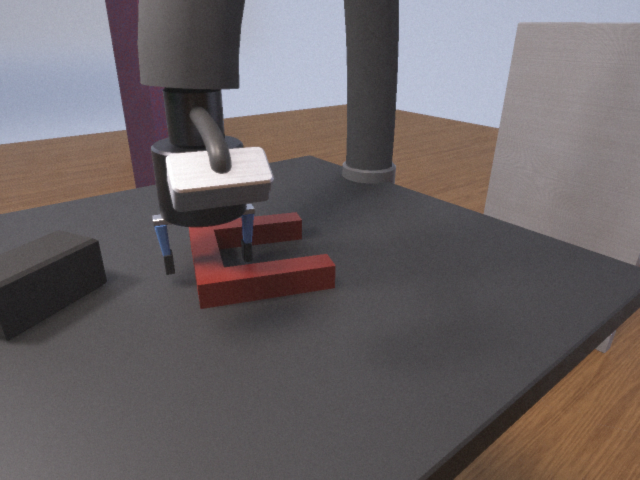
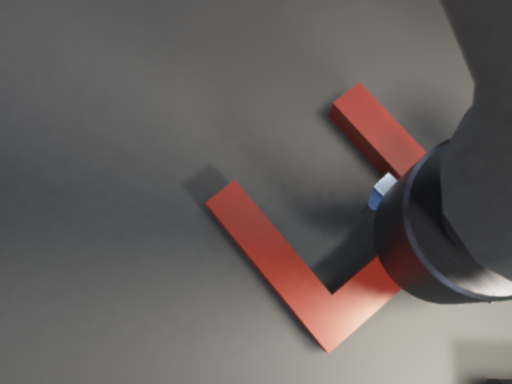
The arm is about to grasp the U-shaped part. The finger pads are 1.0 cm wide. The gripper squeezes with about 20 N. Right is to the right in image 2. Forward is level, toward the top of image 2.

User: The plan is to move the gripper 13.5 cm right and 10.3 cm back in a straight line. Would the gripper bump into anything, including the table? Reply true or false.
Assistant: true
